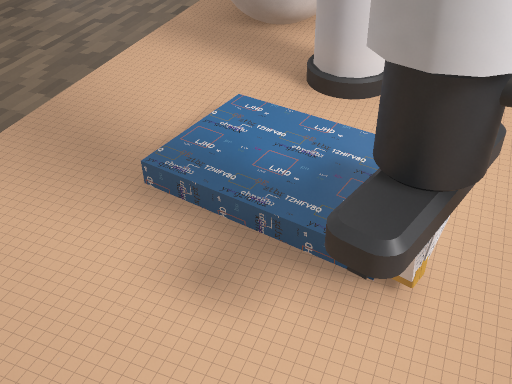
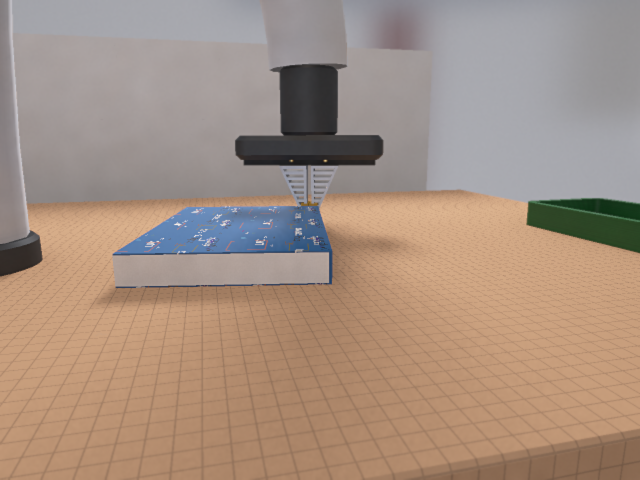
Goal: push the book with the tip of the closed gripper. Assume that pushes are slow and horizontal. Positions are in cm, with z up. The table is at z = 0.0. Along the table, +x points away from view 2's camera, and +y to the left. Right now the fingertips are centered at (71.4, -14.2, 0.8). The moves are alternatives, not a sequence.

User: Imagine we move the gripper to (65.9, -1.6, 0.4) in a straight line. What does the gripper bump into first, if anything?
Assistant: The book

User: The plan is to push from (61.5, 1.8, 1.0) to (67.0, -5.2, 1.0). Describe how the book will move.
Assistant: It slides, and turns clockwise by about 20° (seen from above).

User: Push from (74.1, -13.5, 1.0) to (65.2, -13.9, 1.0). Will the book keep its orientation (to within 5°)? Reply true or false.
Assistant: false

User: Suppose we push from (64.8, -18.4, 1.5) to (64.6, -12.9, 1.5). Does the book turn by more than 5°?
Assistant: Yes

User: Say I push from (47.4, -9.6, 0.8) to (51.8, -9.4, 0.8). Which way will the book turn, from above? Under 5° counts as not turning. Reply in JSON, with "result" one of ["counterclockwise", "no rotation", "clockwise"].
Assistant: {"result": "no rotation"}

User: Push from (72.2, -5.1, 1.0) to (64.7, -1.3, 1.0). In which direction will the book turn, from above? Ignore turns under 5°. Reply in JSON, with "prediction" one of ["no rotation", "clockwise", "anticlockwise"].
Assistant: {"prediction": "anticlockwise"}

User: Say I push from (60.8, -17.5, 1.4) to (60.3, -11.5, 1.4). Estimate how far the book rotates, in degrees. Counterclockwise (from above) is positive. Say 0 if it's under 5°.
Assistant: 0

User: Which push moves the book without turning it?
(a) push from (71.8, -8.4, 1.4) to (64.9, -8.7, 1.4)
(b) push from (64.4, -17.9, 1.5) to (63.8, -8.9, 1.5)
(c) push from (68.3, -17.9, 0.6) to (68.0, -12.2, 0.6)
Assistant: (a)
